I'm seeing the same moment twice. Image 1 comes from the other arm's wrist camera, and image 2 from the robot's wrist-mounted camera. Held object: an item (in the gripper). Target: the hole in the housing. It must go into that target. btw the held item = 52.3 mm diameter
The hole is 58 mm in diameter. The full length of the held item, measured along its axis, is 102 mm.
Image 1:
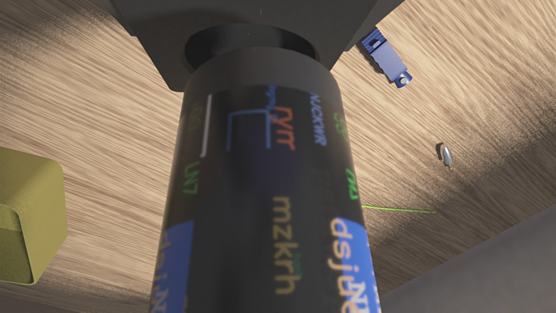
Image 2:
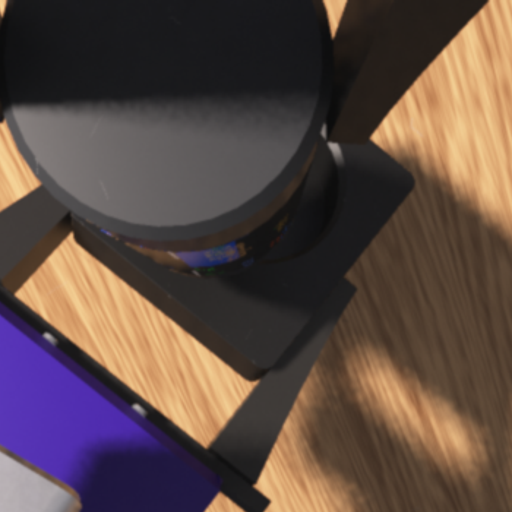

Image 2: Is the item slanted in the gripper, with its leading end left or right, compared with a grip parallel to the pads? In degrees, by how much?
7 degrees right
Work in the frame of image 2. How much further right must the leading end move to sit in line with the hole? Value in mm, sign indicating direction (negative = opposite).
12.0
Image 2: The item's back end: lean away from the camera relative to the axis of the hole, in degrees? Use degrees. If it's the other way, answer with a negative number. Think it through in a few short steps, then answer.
Leading end at (208, 185)
50 mm back along its center line: (193, 144)
If it were straight, that would be at (240, 83)
The difference has a component of 66.9 px towards the camera
At about 4.13 px/mm, that's 66.9 / 4.13 = 16.2 mm
Its back end leans asin(16.2 / 50) = 19° that way, so its leading end points away from the camera
So: -19
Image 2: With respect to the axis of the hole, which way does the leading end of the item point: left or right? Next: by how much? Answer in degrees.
6 degrees right
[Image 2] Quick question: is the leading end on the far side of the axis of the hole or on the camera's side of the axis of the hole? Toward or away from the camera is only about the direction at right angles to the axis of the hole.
camera's side
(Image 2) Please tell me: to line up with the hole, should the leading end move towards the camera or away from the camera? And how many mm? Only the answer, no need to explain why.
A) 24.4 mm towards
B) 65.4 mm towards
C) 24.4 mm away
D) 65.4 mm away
C
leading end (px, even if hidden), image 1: (263, 104)
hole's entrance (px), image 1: (251, 65)
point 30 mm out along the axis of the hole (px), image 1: (250, 130)
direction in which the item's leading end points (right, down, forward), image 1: [-0.03, -0.88, 0.48]
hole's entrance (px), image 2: (256, 173)
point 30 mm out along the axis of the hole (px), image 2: (276, 125)
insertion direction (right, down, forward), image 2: [-0.18, 0.15, 0.97]
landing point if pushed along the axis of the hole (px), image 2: (196, 224)
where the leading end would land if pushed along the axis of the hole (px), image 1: (264, 31)
